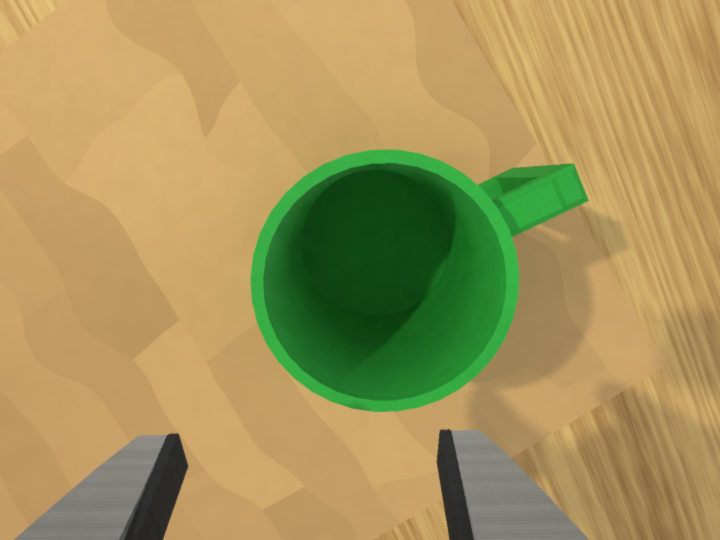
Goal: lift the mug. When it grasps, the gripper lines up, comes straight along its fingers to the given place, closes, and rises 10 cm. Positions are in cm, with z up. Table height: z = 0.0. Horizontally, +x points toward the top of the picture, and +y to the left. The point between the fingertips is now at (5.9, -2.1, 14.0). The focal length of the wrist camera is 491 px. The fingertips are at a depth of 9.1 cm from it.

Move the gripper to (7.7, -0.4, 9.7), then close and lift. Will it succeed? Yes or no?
No
